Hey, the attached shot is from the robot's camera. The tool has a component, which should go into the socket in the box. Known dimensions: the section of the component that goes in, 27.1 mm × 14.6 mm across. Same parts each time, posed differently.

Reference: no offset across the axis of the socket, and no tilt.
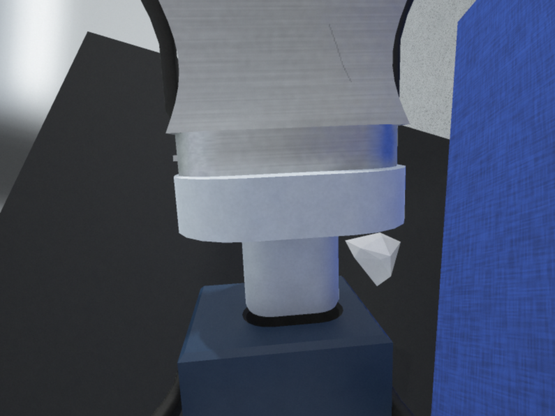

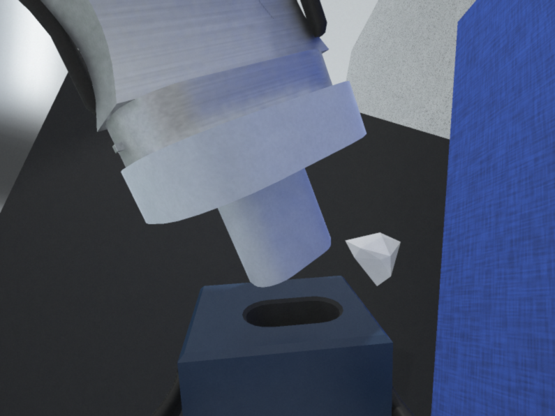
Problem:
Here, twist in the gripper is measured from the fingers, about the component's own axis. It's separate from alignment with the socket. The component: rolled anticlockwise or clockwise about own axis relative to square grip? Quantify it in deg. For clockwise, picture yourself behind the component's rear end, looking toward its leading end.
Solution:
24° anticlockwise
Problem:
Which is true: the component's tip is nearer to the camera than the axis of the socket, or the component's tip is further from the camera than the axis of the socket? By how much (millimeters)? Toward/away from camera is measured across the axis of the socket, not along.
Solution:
2.6 mm nearer
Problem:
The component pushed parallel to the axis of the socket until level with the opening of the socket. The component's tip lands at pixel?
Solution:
(294, 314)

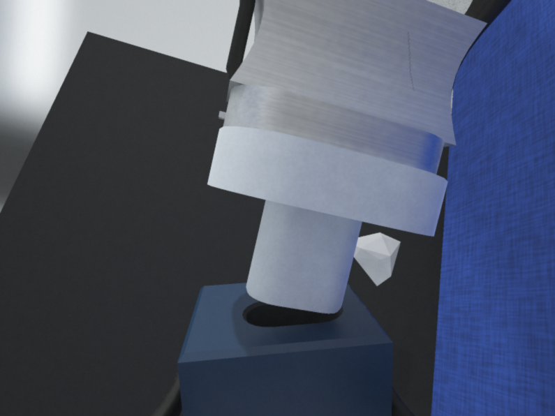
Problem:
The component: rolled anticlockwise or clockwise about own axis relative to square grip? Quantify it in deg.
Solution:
0°
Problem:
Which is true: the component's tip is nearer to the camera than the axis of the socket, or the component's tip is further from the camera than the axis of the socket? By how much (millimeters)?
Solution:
5.7 mm nearer
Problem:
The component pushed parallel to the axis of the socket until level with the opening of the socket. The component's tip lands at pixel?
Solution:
(293, 319)

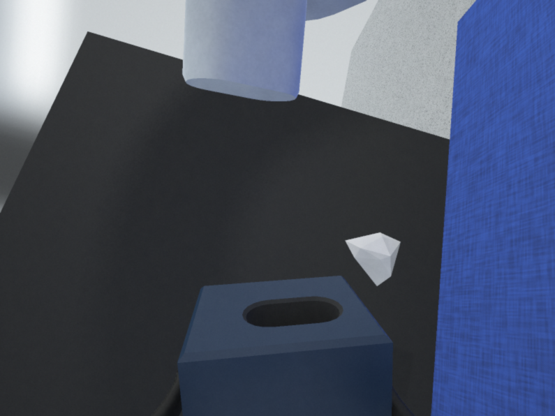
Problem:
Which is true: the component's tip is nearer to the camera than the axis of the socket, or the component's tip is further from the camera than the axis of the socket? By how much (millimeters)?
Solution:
13.5 mm nearer
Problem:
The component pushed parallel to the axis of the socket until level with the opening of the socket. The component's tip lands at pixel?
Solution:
(257, 337)

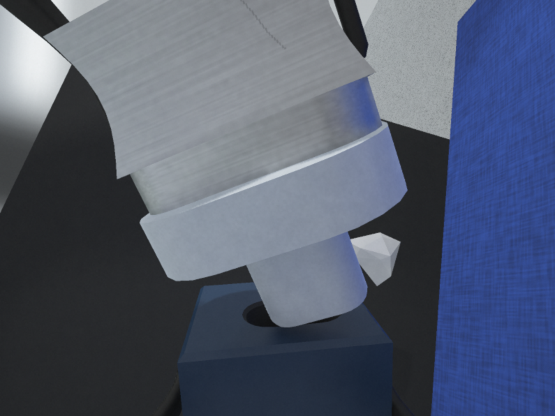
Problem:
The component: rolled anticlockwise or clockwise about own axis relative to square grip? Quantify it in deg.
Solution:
0°
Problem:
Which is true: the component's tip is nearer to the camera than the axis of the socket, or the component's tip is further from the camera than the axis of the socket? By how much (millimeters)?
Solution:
8.4 mm nearer
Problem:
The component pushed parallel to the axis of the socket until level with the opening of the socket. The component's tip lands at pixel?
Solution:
(319, 324)
